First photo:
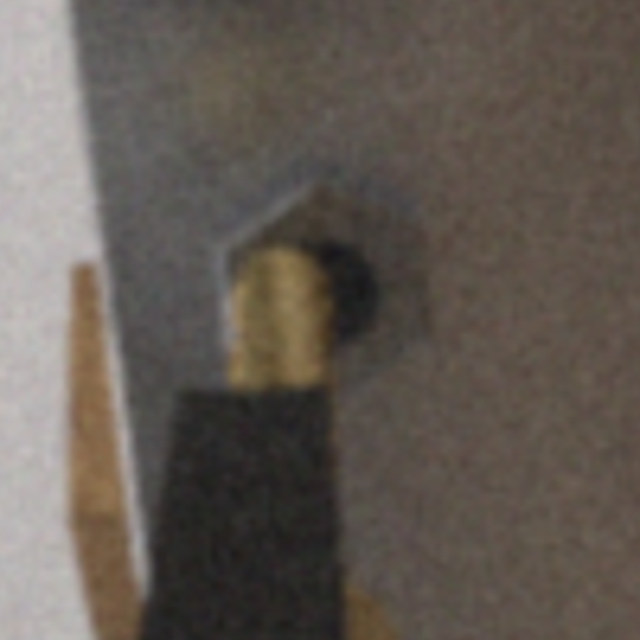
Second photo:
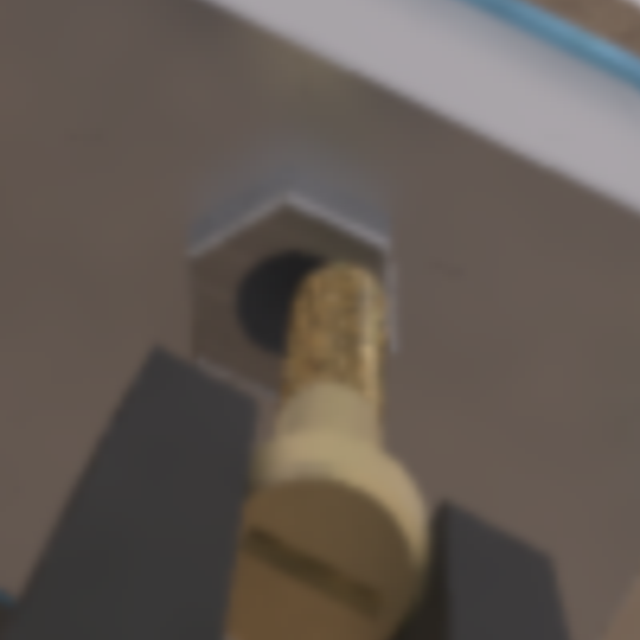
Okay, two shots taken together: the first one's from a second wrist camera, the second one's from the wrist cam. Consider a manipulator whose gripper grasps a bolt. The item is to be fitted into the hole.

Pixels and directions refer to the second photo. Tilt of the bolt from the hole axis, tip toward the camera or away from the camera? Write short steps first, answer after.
If it were straight, the bolt would be seen about 22° from end-on
It's seen about 18° from end-on
Its rear end leans 22 - 18 = 4° toward the camera, so its tip points away from the camera
Answer: away

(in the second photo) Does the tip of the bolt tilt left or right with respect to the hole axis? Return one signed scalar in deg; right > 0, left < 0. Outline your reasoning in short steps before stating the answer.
Tip at (341, 308)
30 mm back along its center line: (322, 486)
If it were straight, that would be at (348, 523)
The difference has a component of 25.6 px left
At about 18.59 px/mm, that's 25.6 / 18.59 = 1.4 mm
Its rear end leans asin(1.4 / 30) = 3° that way, so its tip points right
Answer: +3

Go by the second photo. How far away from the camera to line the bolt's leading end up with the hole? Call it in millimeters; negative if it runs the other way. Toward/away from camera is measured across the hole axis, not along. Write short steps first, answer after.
The second photo: tip at (341, 308), hole at (292, 304)
The first photo: tip at (282, 292), hole at (325, 295)
Let g be the gap along the axis, d the offset away from the second photo's camera, and s the offset to the right in the second photo
s ≈ 3.1 mm
In the second photo it looks 0.3 mm out along the axis: 0.38 g + 0.92 d - 0.02 s = 0.3
In the first photo it looks -0.5 mm out along the axis: 0.38 g - 0.42 d - 0.82 s = -0.5
Solving: g = 4.0 mm, d = -1.3 mm
Answer: +1.3

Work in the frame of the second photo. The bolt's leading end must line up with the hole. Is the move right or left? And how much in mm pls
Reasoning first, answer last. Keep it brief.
Tip at (341, 308), hole at (292, 304)
Gap along the axis ≈ 4.1 mm
Pushed straight in, it lands at (340, 284)
Its miss has a component of 48.9 px right
Scale that way ≈ 15.57 px/mm
Offset = 48.9 / 15.57 = 3.1 mm
Answer: 3.1 mm left

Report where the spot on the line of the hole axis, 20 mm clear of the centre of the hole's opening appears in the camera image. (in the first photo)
(344, 438)

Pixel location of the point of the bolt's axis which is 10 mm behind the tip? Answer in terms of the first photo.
(282, 373)

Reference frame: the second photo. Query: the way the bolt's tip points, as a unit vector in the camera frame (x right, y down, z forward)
[-0.02, -0.18, 0.98]

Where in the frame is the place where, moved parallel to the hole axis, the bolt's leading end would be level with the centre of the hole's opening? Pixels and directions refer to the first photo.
(280, 267)
